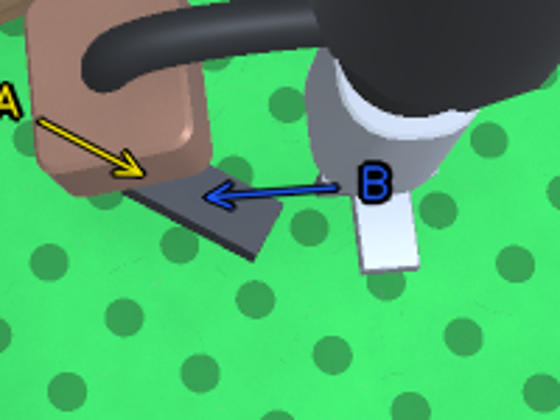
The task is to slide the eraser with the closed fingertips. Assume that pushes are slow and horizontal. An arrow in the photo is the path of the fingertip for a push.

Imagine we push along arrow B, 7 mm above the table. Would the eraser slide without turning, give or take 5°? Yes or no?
No
